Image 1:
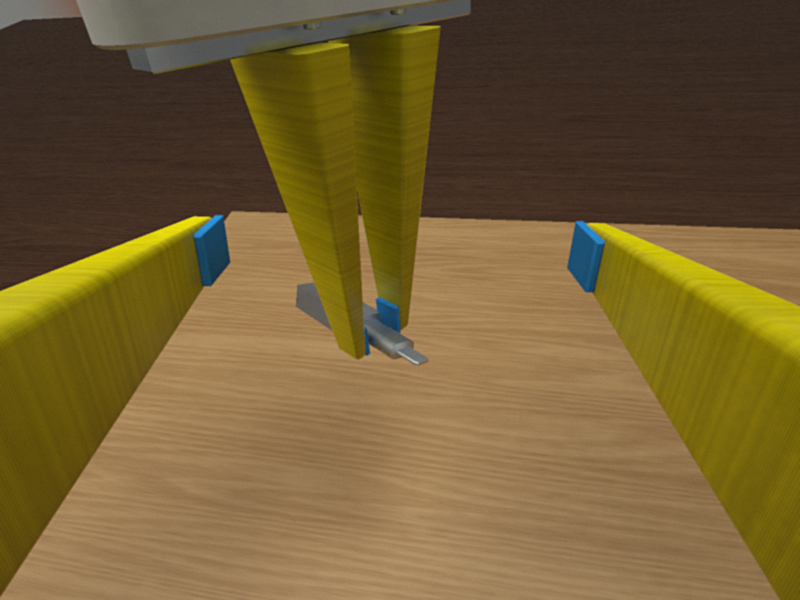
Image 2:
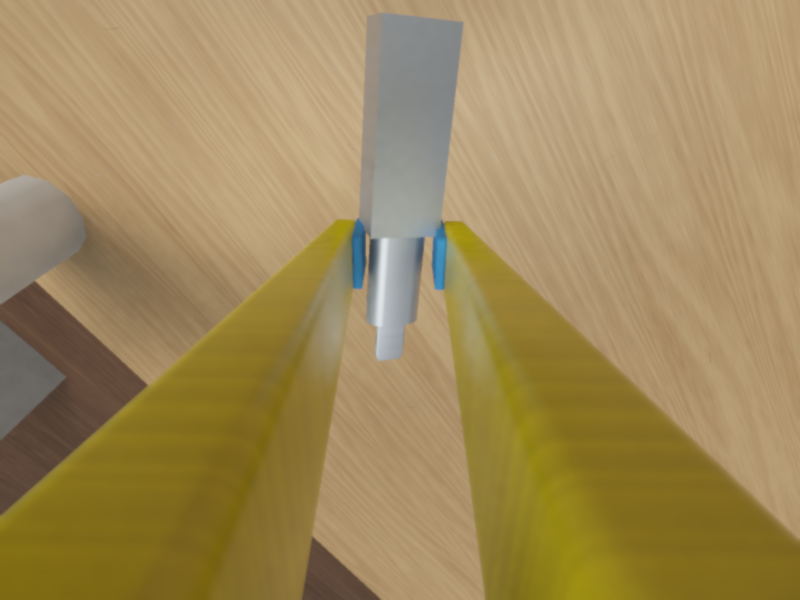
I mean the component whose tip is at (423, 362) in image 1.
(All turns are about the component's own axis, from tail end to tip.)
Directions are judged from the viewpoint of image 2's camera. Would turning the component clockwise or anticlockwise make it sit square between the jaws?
Clockwise
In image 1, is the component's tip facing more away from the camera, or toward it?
Toward
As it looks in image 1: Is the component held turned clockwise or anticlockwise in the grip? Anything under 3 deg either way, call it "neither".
Clockwise
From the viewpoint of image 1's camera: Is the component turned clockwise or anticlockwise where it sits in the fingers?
Clockwise
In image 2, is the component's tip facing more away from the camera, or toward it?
Away
